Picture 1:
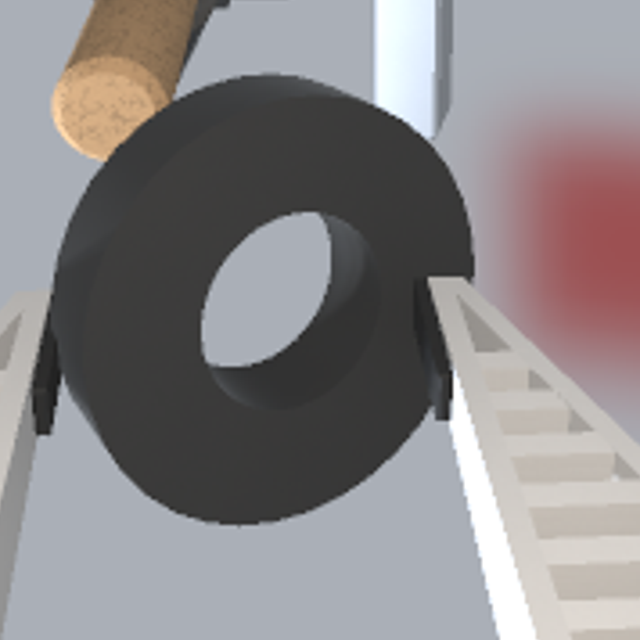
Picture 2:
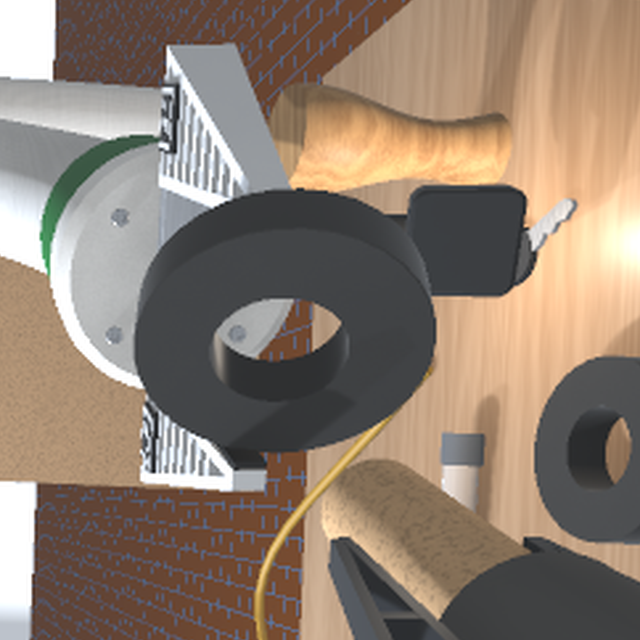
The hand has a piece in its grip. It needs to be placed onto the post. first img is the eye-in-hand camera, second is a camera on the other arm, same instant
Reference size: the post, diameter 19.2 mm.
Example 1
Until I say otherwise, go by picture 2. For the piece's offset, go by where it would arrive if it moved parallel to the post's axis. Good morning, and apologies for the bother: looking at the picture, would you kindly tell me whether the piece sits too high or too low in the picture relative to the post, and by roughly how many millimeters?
Too high, by 23.7 mm
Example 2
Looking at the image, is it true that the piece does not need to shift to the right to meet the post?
No
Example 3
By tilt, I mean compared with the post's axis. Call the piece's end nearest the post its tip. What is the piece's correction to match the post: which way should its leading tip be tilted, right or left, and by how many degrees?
Right, 10 degrees
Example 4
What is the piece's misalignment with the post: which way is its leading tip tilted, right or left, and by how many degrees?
Left, 10 degrees
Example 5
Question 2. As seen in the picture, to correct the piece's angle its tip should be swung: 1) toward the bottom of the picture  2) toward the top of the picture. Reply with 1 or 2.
2
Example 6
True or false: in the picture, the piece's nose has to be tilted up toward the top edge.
True
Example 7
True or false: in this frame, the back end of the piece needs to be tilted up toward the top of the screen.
False
